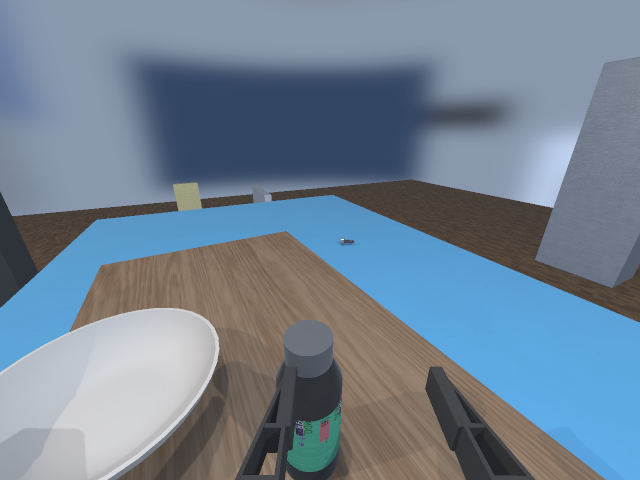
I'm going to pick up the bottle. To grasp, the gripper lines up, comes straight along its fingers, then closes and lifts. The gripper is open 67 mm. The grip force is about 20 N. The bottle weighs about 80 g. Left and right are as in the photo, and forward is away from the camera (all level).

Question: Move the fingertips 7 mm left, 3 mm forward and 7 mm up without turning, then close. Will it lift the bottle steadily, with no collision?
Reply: No

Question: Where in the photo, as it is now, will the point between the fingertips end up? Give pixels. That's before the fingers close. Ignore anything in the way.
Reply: (349, 362)
